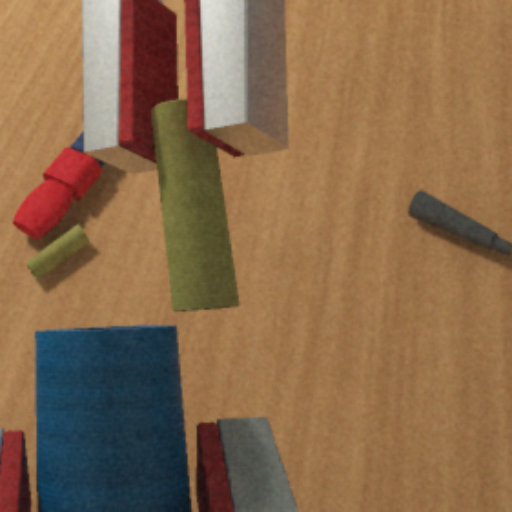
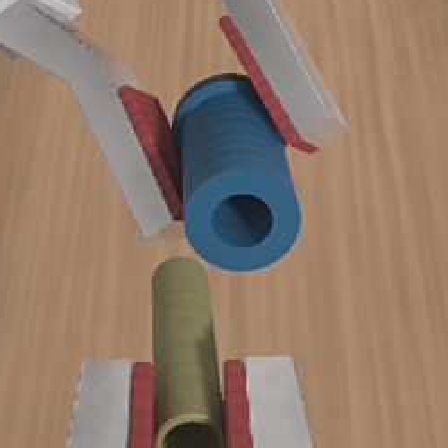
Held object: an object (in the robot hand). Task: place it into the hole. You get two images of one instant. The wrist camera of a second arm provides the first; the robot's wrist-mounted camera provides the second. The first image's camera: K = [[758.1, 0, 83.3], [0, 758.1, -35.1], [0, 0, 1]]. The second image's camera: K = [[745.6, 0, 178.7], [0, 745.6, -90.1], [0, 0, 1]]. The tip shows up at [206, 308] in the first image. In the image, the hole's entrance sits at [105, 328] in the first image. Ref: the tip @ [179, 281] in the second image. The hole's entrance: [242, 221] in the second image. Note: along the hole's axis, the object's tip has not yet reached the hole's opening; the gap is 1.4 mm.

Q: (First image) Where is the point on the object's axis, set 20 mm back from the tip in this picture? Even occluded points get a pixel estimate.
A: [182, 125]
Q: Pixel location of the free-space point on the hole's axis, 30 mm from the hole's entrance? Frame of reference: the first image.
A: [93, 55]
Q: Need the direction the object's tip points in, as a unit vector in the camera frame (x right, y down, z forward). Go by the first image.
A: [0.07, 0.89, -0.44]
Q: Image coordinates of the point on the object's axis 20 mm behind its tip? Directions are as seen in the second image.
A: [189, 424]
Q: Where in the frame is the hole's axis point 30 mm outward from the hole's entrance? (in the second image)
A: [272, 441]
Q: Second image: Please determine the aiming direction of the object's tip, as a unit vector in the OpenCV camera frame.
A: [-0.05, -0.24, 0.97]
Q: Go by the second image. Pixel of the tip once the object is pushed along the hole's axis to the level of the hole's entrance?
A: [179, 272]
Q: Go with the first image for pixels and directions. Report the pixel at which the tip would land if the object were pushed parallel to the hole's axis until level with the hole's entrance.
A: [207, 323]
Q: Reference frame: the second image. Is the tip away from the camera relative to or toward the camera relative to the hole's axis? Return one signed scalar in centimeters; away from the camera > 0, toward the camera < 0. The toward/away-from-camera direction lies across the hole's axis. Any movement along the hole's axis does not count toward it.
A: 0.70
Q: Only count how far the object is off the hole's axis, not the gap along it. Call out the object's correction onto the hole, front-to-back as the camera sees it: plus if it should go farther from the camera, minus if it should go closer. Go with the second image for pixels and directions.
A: -7.0 mm
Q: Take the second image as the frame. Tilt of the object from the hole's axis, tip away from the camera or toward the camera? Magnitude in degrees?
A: Toward, 1°
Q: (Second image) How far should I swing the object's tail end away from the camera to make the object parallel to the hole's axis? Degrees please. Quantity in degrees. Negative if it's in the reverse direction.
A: -1
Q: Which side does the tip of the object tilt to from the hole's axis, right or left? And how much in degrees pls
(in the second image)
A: Left, 2°
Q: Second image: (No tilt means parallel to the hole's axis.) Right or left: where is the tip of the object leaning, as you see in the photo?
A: left
